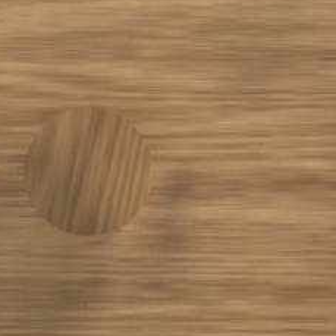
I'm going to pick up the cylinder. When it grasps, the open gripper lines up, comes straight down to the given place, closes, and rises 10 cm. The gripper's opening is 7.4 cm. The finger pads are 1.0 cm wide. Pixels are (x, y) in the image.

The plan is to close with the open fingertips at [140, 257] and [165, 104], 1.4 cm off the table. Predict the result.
A finger catches its edge, and pushes it aside.
